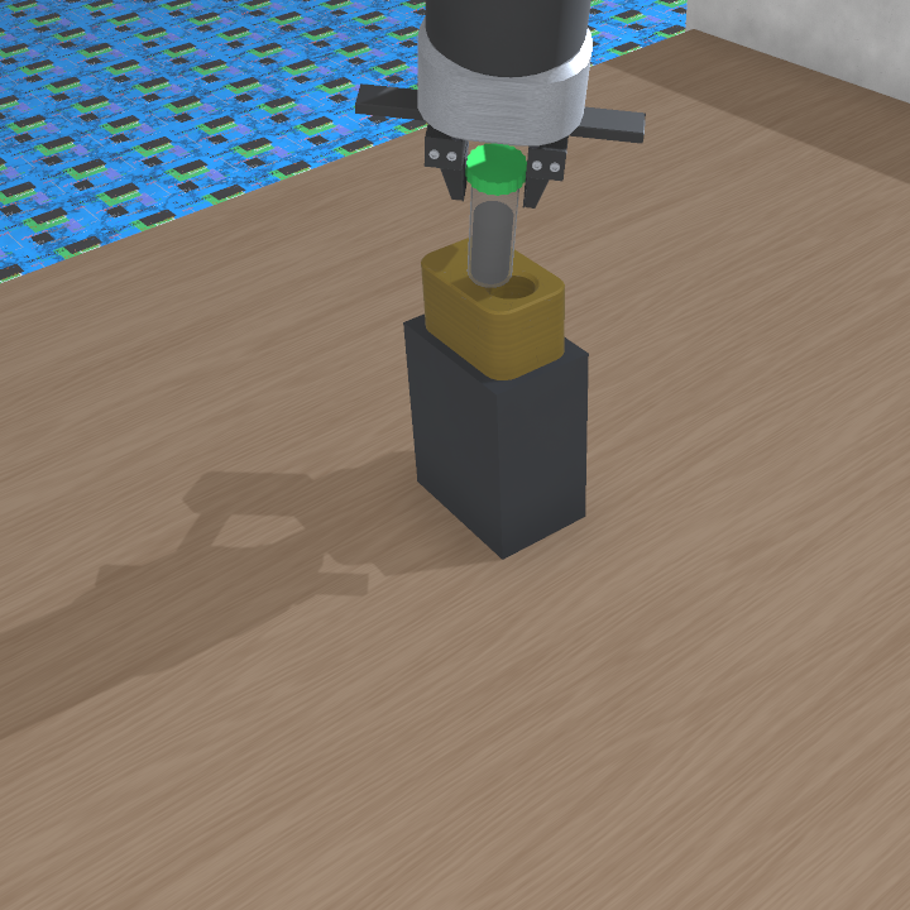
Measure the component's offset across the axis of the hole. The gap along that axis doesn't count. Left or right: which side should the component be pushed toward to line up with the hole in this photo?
right
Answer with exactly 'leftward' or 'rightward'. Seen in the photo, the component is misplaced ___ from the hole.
leftward
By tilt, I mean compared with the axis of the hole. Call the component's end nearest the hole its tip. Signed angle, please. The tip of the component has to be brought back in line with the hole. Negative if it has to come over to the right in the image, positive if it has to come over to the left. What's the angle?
-4°
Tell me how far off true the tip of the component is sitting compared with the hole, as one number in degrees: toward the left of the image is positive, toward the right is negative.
4°
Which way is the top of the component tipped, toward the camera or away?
toward
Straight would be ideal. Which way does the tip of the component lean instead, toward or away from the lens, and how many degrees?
Away from the lens, 15°
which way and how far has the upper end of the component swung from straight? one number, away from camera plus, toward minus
-15°
